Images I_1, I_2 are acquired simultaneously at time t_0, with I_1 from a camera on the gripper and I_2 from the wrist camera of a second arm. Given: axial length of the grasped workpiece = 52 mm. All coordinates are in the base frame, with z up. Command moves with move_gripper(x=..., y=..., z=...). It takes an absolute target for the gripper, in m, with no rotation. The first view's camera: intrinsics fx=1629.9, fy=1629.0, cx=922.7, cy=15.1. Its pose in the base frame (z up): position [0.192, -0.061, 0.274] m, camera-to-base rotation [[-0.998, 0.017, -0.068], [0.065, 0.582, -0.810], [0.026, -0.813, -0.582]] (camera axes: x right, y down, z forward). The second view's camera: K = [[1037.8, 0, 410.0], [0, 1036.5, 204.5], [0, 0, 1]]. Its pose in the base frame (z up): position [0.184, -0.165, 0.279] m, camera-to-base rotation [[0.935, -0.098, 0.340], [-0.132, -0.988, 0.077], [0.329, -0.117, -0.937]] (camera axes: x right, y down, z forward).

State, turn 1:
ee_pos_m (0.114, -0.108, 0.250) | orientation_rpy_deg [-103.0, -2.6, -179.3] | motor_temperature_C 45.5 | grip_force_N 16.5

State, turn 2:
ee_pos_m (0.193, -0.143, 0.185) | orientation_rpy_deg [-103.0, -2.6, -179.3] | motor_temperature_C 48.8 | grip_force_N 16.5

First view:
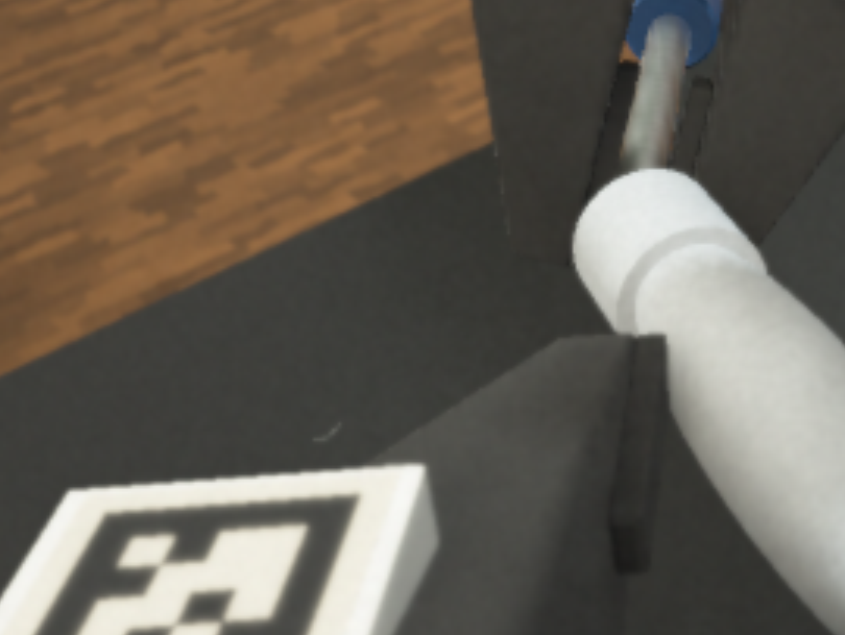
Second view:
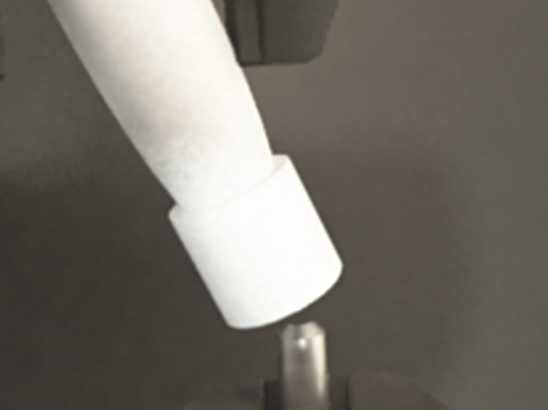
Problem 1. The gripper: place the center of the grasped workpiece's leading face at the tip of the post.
move_gripper(x=0.195, y=-0.146, z=0.181)

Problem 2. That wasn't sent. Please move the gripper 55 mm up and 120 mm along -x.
move_gripper(x=0.073, y=-0.143, z=0.240)

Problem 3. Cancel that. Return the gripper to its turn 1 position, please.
move_gripper(x=0.114, y=-0.108, z=0.250)
